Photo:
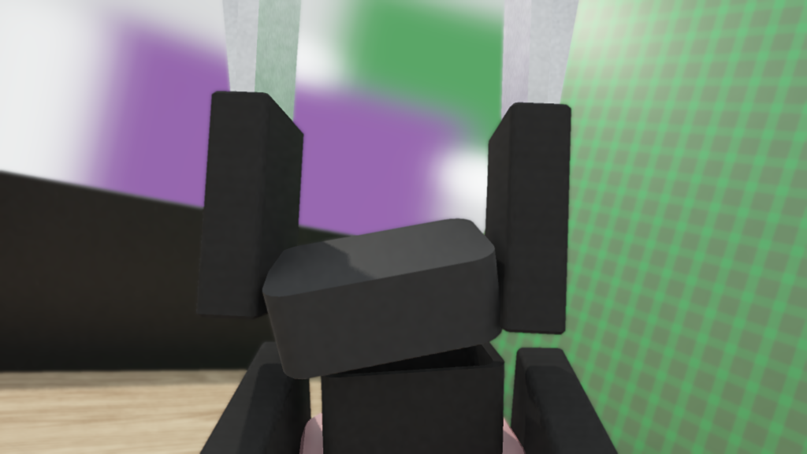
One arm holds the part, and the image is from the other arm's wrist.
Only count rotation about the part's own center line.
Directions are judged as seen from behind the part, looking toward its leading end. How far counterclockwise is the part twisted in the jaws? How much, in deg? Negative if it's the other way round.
9
